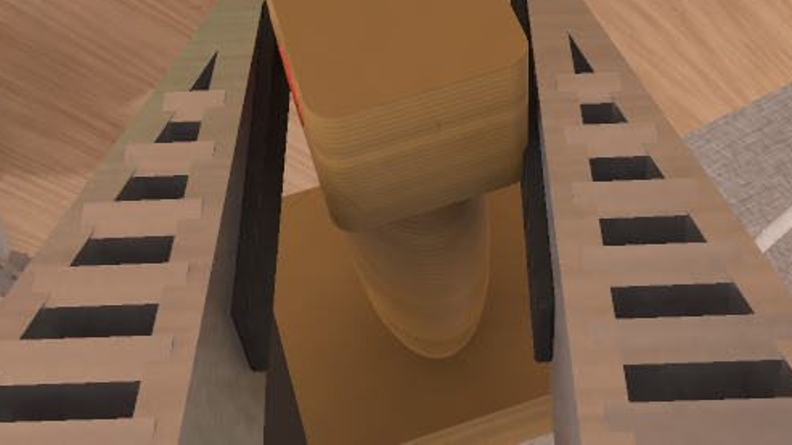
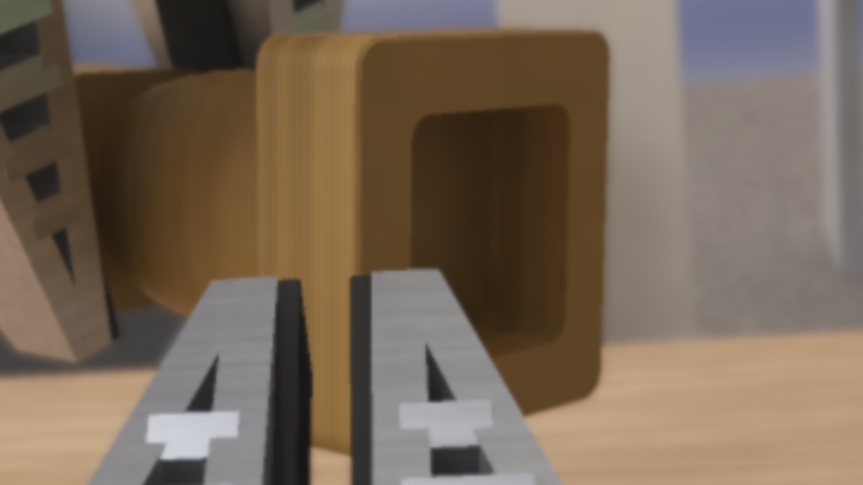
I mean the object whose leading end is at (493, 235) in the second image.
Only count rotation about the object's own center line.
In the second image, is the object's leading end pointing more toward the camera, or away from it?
toward
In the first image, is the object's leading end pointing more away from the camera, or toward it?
away
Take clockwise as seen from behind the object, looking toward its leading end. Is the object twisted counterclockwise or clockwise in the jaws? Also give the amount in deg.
counterclockwise, 16.9°
